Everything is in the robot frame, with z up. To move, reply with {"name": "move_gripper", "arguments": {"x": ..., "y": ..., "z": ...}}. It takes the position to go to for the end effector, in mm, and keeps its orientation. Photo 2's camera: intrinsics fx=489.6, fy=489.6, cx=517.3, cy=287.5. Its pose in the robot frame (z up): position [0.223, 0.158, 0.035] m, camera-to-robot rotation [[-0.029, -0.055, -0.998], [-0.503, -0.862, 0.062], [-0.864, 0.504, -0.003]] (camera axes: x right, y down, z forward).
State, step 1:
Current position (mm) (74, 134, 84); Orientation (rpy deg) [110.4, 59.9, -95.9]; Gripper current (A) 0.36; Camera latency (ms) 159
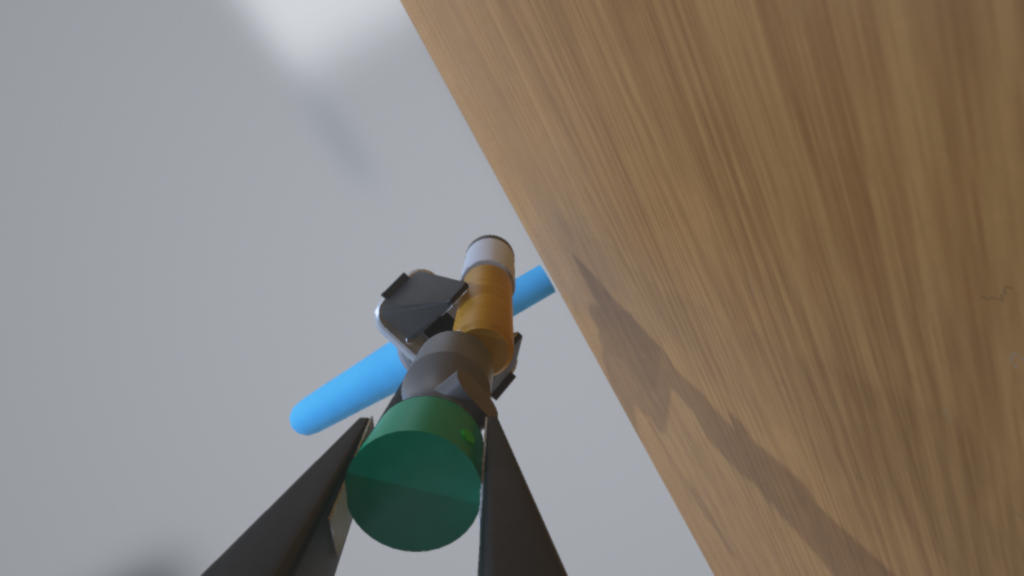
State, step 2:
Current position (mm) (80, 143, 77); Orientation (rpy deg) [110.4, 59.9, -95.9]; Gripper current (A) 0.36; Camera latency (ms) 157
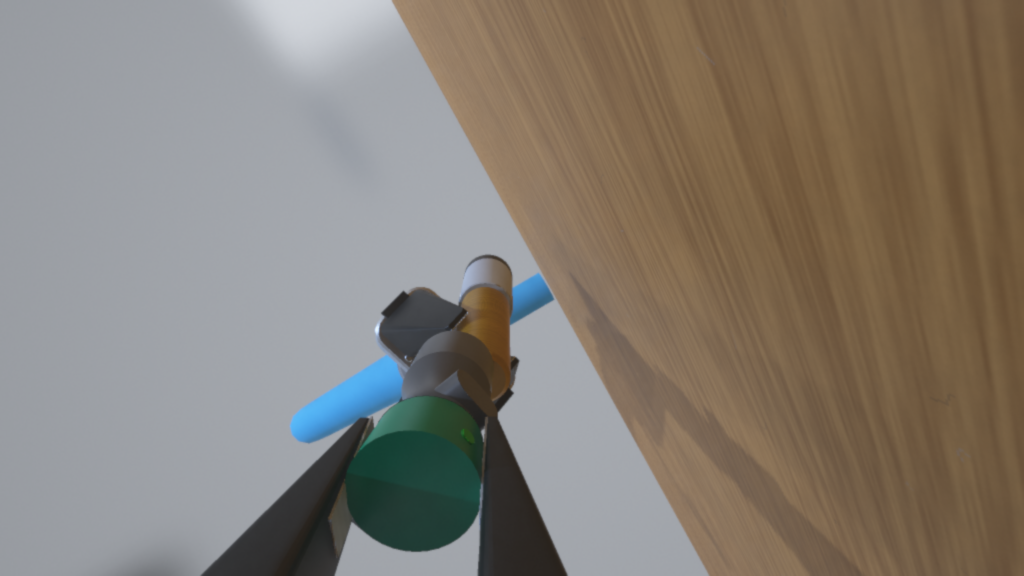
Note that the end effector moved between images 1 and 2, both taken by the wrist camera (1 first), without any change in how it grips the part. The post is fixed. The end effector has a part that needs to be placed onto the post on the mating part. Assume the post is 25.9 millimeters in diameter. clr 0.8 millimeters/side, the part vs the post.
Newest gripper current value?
0.36 A
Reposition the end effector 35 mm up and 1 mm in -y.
{"name": "move_gripper", "arguments": {"x": 80, "y": 142, "z": 112}}
